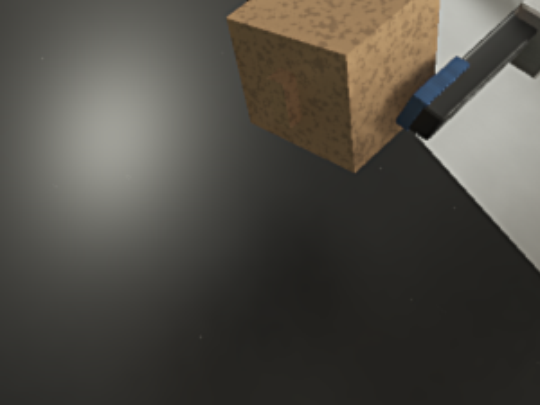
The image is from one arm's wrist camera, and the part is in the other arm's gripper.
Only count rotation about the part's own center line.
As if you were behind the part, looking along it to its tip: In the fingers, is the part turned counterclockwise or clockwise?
clockwise
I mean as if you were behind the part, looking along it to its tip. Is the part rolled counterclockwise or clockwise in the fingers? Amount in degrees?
24 deg clockwise
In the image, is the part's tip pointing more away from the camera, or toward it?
toward
